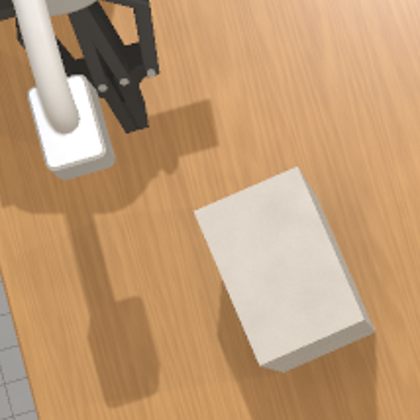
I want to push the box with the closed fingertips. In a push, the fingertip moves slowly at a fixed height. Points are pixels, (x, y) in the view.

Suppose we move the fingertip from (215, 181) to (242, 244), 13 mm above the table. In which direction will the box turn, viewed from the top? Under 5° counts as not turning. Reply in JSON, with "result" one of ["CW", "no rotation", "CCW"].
{"result": "CCW"}
